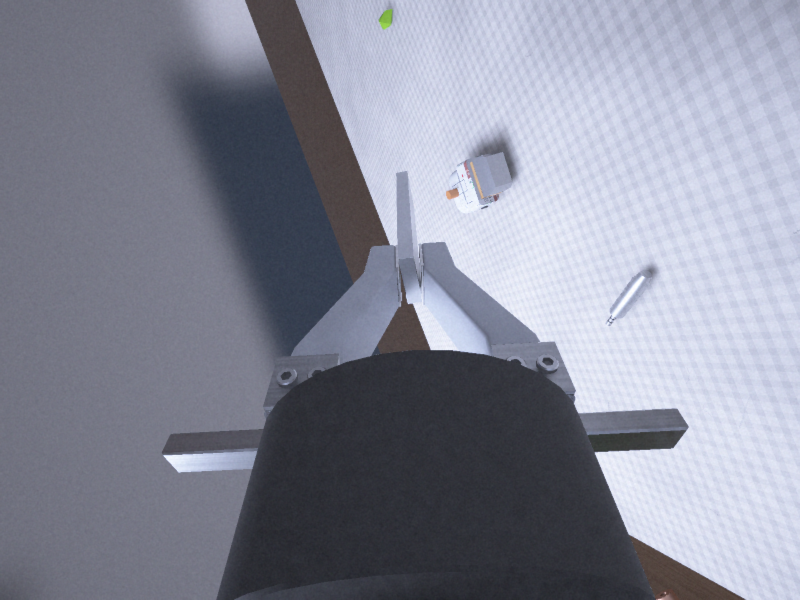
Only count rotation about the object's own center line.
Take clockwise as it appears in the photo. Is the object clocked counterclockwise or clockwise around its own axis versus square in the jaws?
counterclockwise
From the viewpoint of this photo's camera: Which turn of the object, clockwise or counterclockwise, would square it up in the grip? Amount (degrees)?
clockwise, 7 degrees
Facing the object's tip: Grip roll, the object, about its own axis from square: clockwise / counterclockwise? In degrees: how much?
clockwise, 7 degrees
